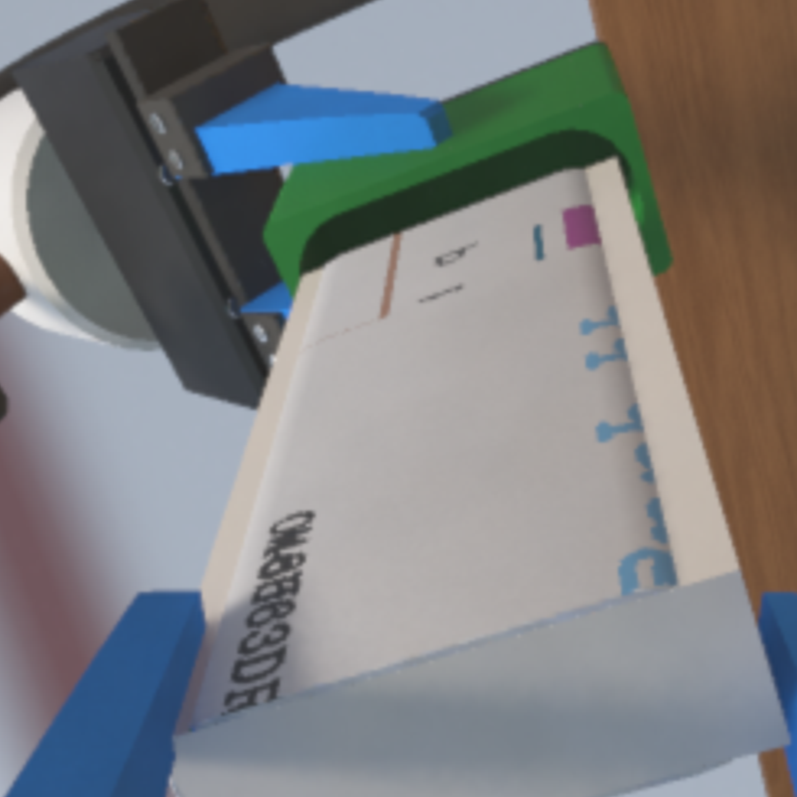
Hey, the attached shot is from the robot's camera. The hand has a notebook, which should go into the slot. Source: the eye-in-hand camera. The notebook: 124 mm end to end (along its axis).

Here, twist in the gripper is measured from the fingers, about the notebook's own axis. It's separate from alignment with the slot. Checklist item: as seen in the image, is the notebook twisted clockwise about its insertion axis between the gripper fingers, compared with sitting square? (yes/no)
No
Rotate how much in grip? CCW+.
-21°
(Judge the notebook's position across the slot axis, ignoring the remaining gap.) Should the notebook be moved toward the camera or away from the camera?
toward the camera
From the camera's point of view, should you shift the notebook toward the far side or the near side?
The near side
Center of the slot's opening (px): [469, 248]
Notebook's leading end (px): [473, 276]
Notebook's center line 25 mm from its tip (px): [472, 332]
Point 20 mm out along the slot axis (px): [467, 289]
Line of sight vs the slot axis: 19°
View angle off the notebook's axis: 20°
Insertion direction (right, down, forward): [0.01, -0.59, 0.80]
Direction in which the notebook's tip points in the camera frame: [0.01, -0.59, 0.80]
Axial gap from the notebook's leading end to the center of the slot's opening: 10.3 mm
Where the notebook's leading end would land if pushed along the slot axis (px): [473, 255]
